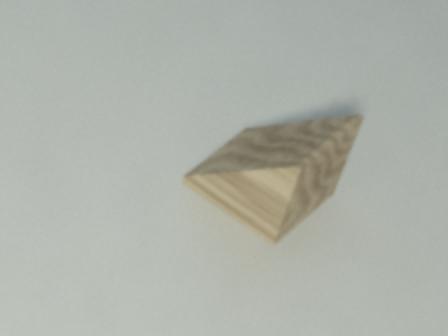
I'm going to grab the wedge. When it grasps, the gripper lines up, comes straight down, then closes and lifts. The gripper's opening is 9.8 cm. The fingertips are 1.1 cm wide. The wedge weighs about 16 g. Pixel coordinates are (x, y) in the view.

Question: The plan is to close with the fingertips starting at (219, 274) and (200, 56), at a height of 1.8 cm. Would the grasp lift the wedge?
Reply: No.
